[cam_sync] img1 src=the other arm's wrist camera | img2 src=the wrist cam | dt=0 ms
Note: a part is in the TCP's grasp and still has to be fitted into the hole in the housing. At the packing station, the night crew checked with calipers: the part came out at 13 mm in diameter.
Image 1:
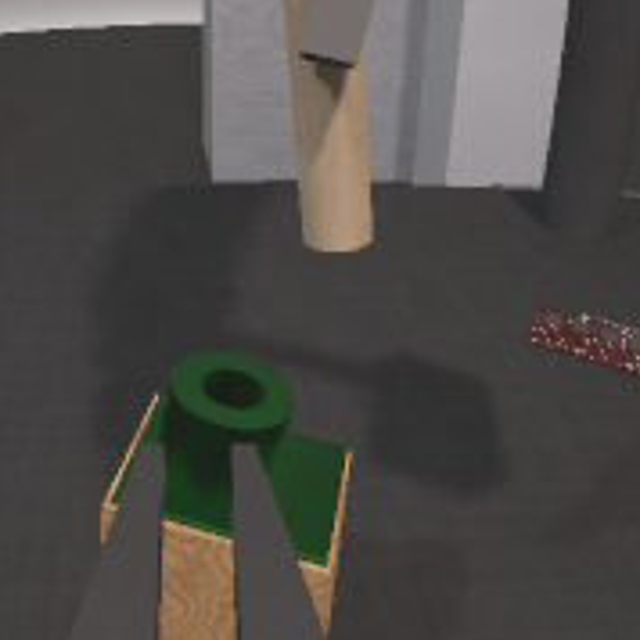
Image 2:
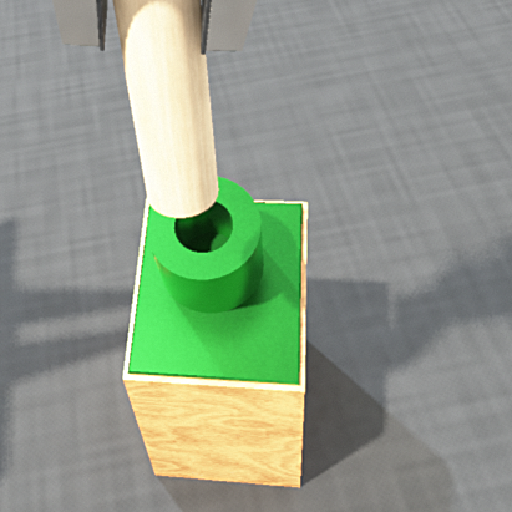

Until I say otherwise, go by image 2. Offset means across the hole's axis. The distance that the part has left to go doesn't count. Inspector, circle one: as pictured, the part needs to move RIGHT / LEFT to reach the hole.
Right
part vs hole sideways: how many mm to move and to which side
2.6 mm, right
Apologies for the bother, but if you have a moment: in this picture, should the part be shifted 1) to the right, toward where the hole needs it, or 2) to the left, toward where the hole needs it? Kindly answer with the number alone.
1
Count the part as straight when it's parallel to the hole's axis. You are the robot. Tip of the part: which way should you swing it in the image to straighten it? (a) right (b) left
a
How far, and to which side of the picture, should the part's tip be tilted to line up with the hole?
4° to the right
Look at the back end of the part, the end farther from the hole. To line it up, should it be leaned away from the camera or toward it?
Toward it
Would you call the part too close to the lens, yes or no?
Yes
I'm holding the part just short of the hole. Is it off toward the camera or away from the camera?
It's off toward the camera.
